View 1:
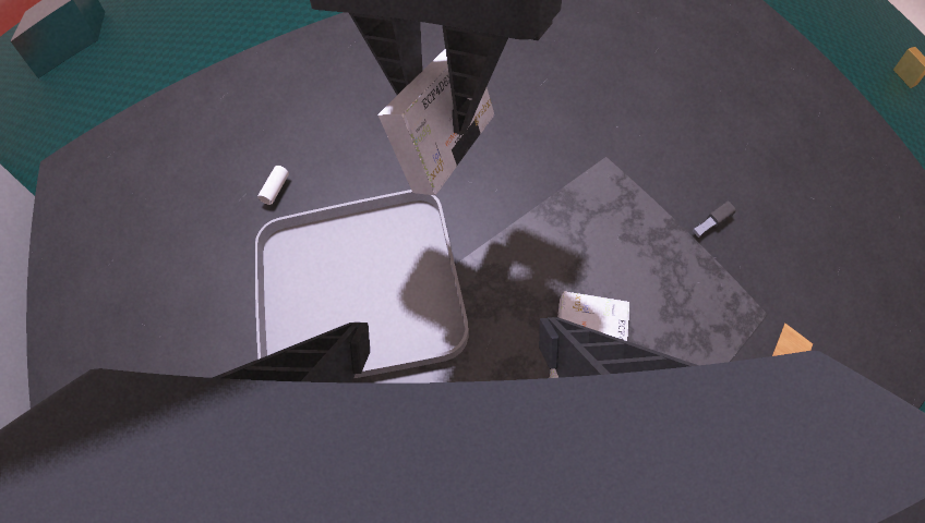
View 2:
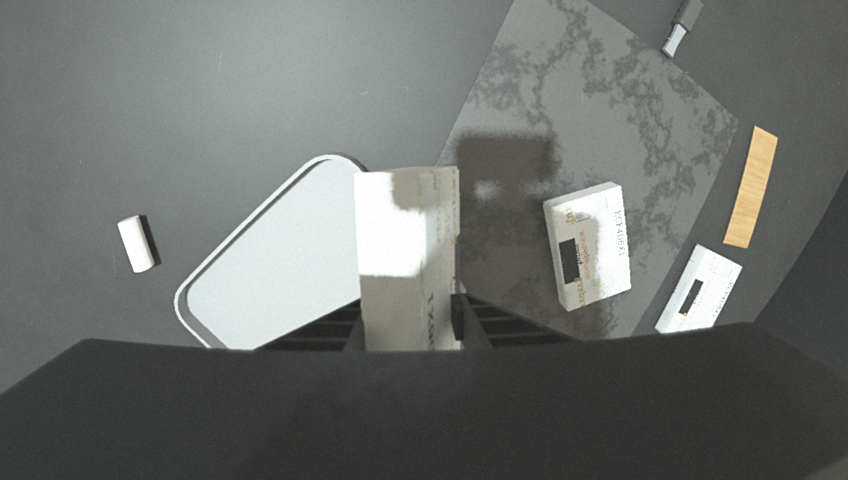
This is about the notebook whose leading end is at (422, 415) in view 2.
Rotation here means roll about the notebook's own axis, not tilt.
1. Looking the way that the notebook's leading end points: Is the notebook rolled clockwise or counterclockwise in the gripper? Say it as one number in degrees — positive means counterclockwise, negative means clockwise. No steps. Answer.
-15

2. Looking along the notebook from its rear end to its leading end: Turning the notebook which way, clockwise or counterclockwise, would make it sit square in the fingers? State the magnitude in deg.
15 degrees counterclockwise

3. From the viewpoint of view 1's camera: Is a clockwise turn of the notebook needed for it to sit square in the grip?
Yes

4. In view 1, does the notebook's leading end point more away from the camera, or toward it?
Toward
